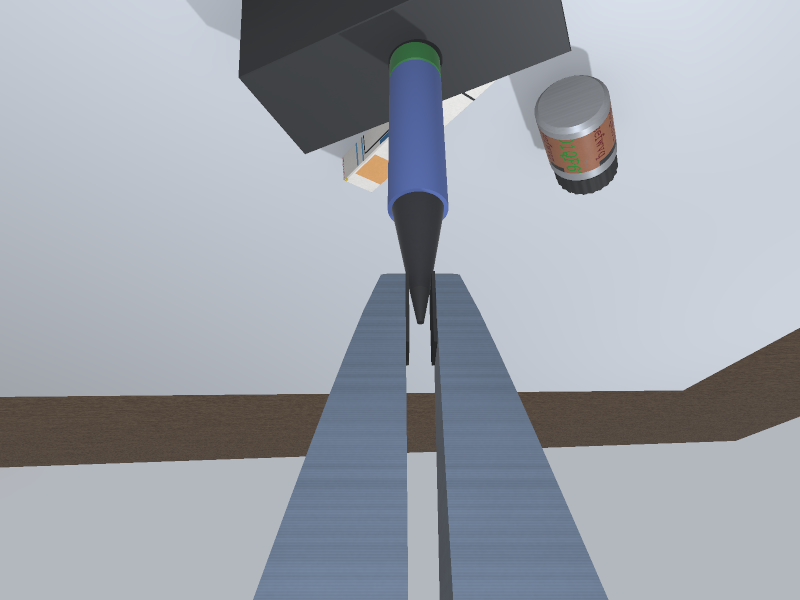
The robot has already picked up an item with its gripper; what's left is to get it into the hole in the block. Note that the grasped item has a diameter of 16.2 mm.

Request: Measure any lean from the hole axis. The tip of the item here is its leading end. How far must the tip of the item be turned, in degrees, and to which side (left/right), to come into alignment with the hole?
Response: 5 degrees, left

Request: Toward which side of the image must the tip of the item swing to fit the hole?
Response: Left

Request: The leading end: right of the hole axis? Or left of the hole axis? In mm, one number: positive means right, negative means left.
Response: -0.1

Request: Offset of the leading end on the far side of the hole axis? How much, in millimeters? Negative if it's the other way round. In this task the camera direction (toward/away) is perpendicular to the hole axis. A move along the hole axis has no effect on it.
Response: -3.3

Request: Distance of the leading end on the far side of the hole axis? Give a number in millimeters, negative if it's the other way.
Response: -3.3

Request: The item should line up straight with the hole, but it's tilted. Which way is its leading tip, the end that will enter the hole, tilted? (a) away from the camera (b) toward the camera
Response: a

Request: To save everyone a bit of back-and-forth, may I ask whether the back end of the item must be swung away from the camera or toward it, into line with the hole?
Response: Away

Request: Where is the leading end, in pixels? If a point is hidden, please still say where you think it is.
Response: (414, 62)

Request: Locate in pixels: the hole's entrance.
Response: (415, 62)

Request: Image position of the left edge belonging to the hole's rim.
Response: (388, 67)

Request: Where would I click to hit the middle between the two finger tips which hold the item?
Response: (419, 285)

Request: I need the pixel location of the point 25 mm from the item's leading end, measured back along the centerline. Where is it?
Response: (416, 115)

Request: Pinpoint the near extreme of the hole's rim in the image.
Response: (411, 39)

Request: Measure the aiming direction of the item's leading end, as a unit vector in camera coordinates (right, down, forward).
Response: [0.00, -0.84, 0.54]

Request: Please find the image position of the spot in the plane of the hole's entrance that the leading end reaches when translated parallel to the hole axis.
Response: (413, 54)
